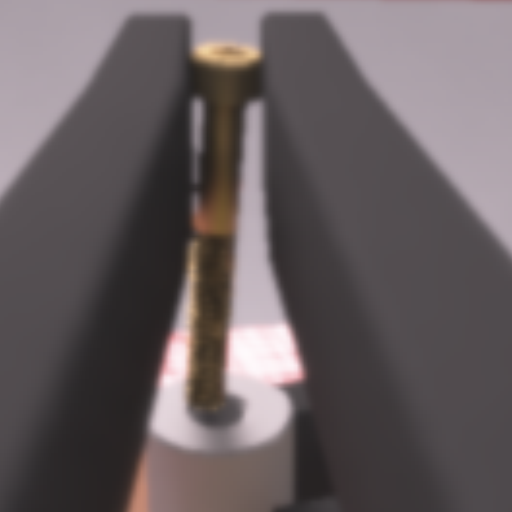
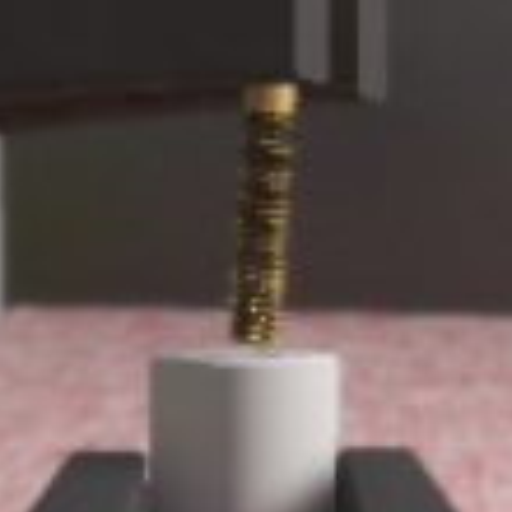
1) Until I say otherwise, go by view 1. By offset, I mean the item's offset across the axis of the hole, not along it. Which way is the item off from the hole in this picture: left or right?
left

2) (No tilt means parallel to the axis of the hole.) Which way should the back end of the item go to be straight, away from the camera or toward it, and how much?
Toward the camera, 6 degrees.

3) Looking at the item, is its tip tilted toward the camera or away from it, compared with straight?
toward

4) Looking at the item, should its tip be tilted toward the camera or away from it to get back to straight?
away

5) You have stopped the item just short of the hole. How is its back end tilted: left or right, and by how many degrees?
Right, 5°
